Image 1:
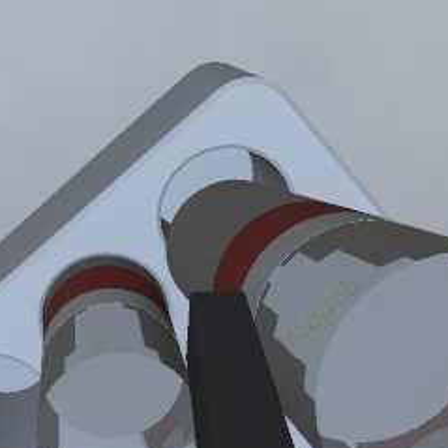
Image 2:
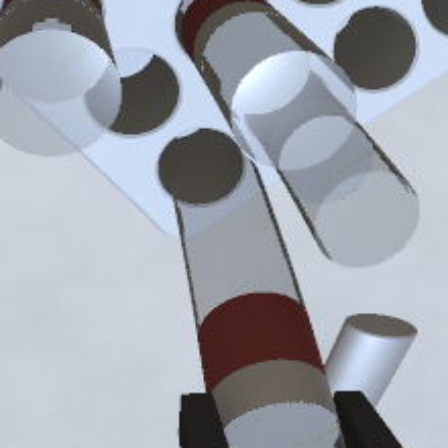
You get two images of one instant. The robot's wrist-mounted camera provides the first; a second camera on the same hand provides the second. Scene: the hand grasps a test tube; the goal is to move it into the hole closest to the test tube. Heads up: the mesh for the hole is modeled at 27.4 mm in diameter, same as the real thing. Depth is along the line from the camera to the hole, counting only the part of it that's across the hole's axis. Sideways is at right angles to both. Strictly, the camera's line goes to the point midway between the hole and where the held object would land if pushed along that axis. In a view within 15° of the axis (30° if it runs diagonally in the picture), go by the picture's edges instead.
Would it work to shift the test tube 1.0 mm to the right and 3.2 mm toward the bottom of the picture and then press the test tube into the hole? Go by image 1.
Not yet. That move goes the wrong way. Swing the test tube's rear end 6° toward the bottom of the picture, pivoting on its tip. Move the test tube 1.0 mm to the right and 3.2 mm toward the top of the picture. Then push it straight in.
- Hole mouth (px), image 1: (227, 215)
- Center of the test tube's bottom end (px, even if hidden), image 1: (232, 247)
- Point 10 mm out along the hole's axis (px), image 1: (234, 224)
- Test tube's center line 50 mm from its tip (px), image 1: (291, 285)
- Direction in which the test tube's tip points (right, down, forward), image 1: [0.01, -0.21, 0.98]
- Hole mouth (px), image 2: (201, 168)
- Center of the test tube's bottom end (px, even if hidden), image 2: (216, 184)
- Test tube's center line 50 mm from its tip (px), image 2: (248, 307)
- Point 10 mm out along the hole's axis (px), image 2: (207, 184)
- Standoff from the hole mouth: 15.9 mm
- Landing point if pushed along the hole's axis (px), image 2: (205, 159)
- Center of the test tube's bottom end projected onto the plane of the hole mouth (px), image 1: (221, 230)
